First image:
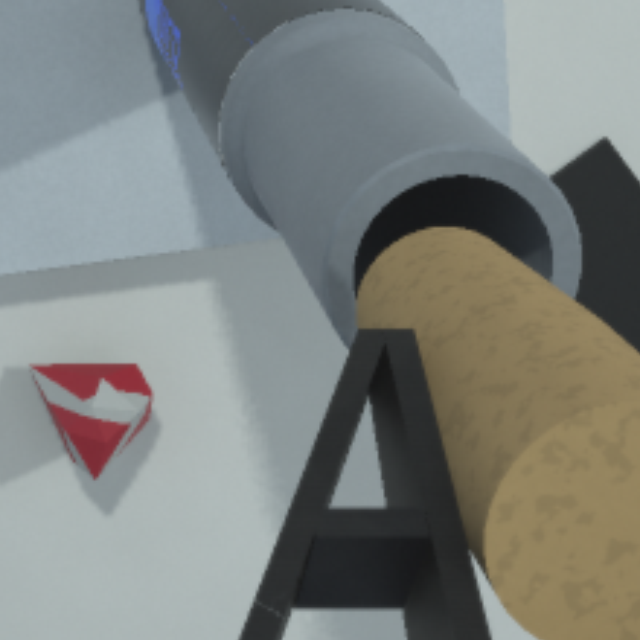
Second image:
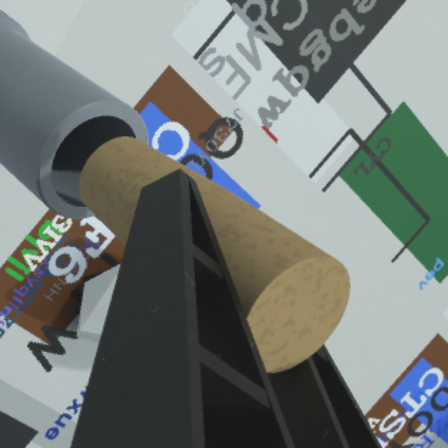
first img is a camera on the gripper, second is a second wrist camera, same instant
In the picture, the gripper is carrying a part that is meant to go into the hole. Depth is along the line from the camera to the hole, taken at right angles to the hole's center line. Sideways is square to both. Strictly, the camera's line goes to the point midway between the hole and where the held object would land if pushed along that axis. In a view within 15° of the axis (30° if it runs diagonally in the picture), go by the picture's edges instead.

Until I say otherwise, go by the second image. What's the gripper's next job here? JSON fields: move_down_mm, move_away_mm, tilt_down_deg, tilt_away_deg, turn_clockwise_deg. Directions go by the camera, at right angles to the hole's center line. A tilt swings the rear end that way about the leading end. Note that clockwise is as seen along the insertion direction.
{"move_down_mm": 0.3, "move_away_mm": 3.4, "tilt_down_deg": 0, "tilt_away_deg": -2, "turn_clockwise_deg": 0}
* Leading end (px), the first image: [438, 306]
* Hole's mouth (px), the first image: [453, 270]
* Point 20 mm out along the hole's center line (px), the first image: [527, 364]
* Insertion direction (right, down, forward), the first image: [-0.01, -0.30, 0.96]
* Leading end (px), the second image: [114, 175]
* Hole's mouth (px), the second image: [95, 162]
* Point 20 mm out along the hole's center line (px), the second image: [170, 221]
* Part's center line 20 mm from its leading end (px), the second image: [201, 241]
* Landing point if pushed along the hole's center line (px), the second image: [83, 150]
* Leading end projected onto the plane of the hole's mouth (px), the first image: [410, 267]
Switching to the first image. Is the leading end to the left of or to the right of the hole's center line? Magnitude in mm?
3 mm left
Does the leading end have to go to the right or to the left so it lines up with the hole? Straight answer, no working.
Right
